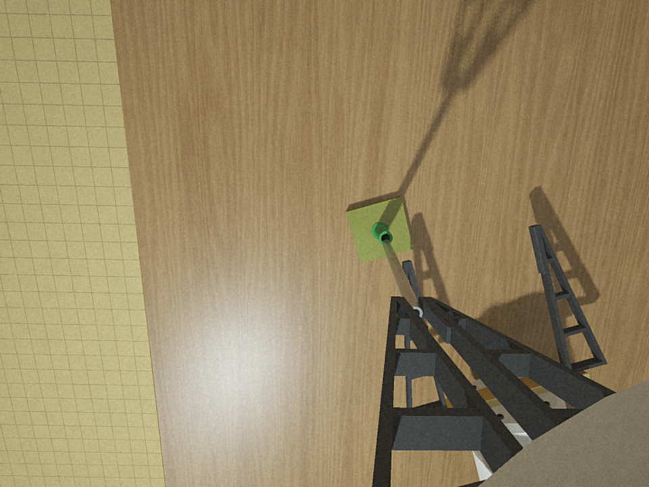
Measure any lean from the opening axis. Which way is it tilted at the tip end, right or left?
right
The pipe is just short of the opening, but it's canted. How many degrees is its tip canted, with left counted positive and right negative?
-3°
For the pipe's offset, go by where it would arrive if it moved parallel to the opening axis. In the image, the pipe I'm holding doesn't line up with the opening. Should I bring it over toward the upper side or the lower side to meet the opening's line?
upper
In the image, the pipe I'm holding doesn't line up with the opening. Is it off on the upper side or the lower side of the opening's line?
lower
